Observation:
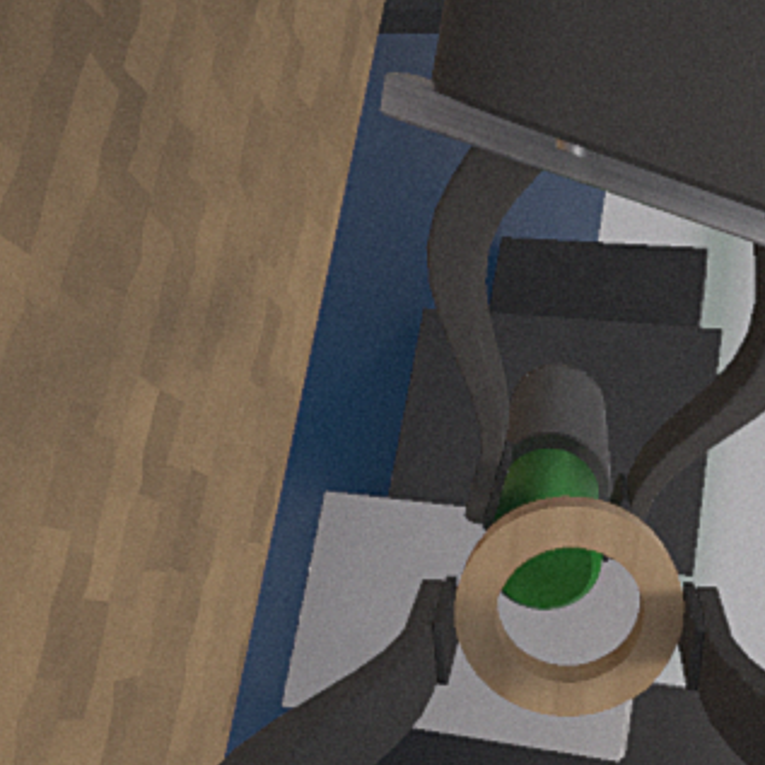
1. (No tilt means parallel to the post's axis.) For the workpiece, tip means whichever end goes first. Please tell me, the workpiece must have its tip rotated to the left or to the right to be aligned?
To the right.
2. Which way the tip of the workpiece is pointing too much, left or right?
It points too much to the left.
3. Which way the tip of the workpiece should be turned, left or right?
It should be turned to the right.
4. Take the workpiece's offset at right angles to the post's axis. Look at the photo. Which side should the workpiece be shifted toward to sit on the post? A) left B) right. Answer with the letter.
A
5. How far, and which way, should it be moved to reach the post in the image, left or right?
5.7 mm left
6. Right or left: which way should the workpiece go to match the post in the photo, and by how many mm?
Left, 5.7 mm
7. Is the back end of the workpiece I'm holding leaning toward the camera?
Yes.
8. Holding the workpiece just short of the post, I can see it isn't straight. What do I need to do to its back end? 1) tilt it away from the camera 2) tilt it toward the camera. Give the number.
1
